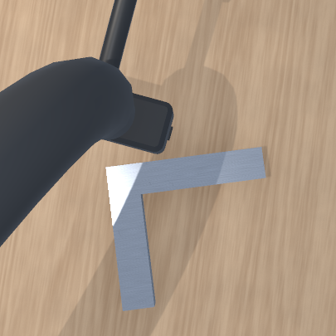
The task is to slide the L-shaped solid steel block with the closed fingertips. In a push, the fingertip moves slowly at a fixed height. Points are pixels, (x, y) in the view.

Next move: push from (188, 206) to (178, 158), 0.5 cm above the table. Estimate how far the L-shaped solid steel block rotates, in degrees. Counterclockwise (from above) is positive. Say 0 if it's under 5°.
13
